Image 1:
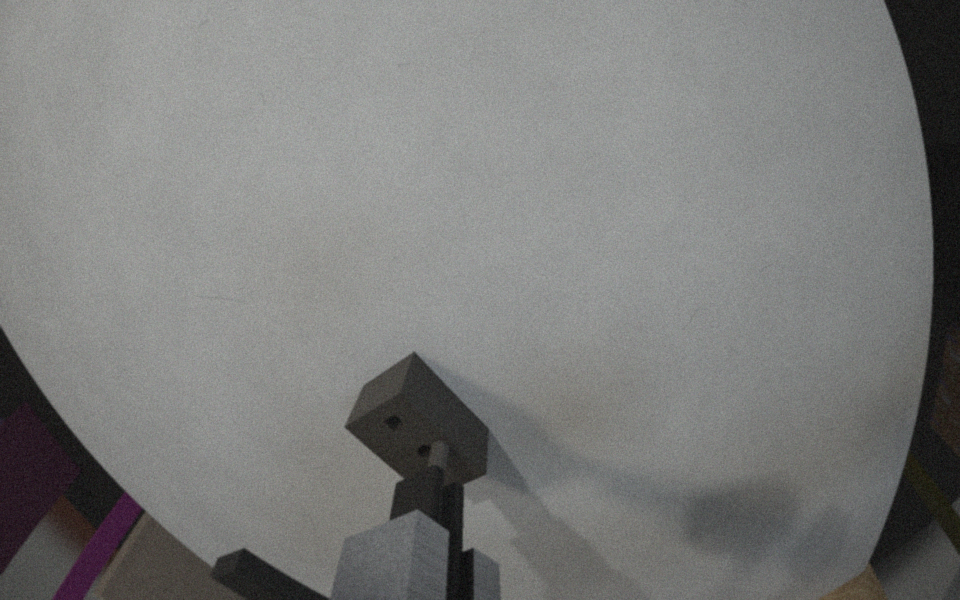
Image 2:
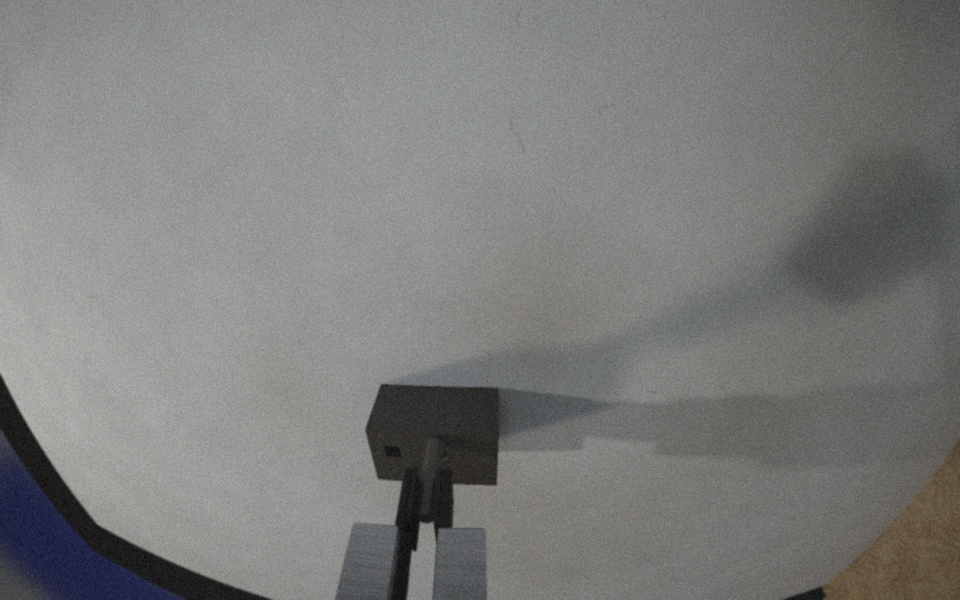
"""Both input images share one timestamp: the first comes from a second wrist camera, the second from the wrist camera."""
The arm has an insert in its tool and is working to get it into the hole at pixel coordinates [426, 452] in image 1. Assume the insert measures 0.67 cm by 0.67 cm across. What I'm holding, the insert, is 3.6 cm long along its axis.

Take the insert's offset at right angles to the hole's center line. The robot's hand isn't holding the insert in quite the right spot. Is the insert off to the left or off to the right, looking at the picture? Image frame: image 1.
It's off to the right.
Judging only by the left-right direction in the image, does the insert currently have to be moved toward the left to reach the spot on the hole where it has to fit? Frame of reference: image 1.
Yes
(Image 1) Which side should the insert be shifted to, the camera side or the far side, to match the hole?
The far side, 6.4 mm.
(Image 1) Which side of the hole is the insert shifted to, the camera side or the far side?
The camera side, 6.4 mm.
